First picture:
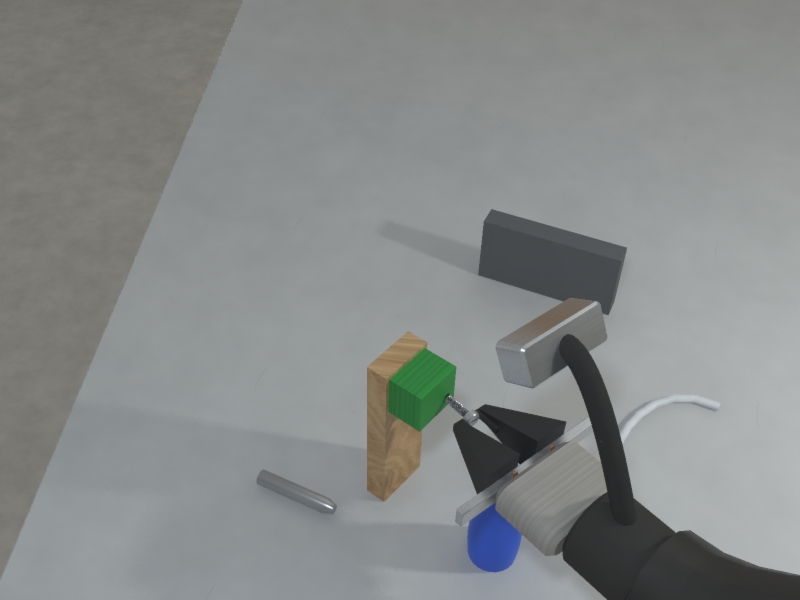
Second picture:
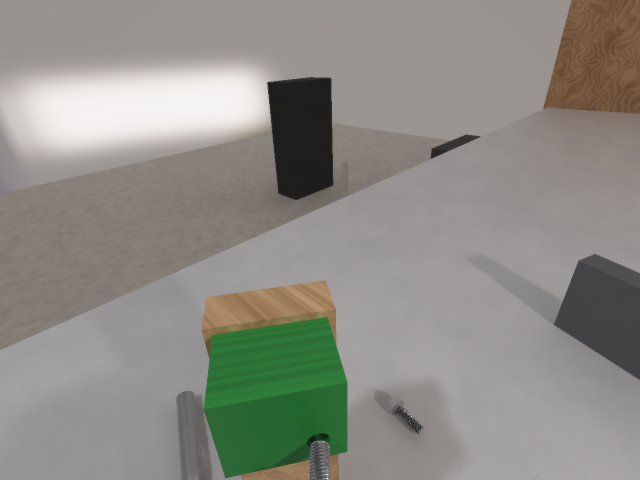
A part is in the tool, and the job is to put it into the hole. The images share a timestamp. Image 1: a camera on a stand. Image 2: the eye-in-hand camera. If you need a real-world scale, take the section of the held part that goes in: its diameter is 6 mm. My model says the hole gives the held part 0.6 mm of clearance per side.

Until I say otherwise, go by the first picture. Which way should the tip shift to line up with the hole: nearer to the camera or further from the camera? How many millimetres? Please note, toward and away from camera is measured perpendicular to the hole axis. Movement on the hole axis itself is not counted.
Further, 0.1 mm

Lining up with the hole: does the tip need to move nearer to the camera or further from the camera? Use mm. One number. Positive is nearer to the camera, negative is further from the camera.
-0.1

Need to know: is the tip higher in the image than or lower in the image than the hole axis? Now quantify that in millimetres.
Higher, 0.2 mm

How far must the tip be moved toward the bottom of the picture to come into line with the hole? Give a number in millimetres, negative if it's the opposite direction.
0.2

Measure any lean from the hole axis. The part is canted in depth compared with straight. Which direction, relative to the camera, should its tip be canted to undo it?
Toward the camera

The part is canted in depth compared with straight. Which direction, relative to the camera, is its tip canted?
Away from the camera

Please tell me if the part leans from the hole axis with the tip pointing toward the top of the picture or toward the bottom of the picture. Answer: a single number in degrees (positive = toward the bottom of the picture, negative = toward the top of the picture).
-8

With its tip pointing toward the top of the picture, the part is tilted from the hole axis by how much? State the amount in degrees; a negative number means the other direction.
8
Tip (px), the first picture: (448, 398)
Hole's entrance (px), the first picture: (446, 397)
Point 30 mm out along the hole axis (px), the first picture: (482, 419)
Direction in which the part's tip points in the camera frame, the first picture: [-0.64, -0.53, 0.55]
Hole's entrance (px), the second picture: (318, 440)
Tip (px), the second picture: (320, 445)
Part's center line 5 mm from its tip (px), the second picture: (320, 463)
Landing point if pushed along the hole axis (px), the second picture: (319, 440)
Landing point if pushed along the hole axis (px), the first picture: (446, 397)
